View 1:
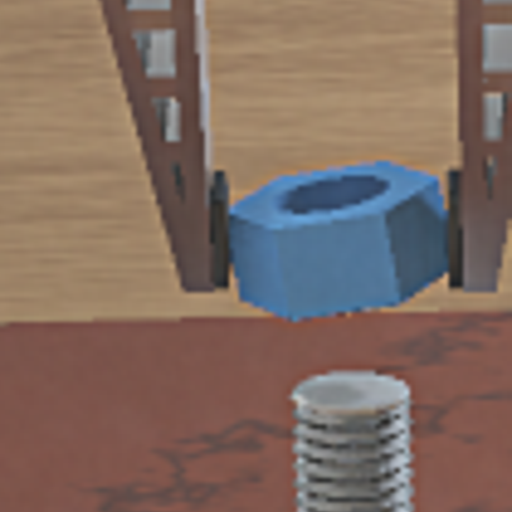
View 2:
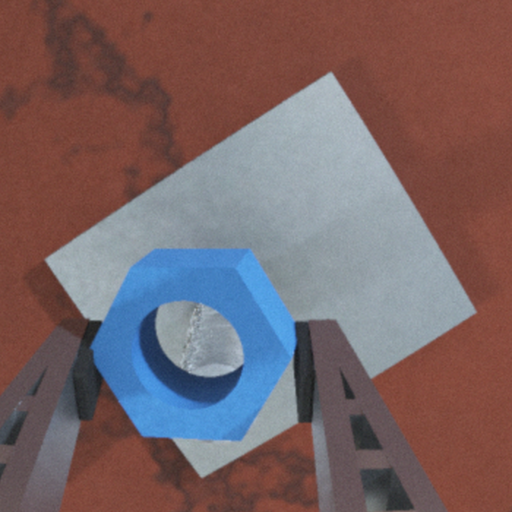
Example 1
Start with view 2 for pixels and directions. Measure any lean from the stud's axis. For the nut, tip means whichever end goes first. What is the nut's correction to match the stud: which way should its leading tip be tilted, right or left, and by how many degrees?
Left, 8 degrees
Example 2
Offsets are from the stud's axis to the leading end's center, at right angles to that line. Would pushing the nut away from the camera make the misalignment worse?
No
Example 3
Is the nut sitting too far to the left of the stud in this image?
Yes
